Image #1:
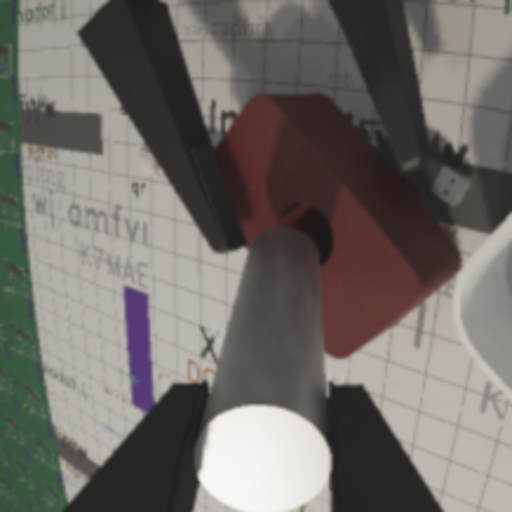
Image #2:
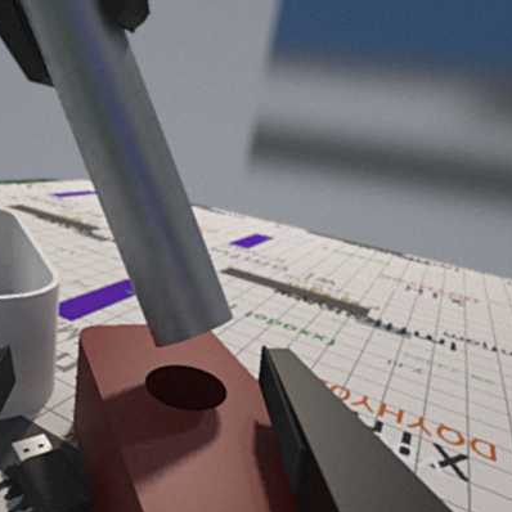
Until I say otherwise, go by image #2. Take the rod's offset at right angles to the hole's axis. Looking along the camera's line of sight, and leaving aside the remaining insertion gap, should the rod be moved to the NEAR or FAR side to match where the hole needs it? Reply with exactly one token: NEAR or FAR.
NEAR
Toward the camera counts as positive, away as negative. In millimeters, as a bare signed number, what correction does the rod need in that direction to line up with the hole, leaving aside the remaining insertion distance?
5.9
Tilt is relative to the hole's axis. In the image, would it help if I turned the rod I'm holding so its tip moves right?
No
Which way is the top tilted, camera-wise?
Away from the camera.
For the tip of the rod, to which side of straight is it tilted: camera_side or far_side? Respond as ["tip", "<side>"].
["tip", "camera_side"]
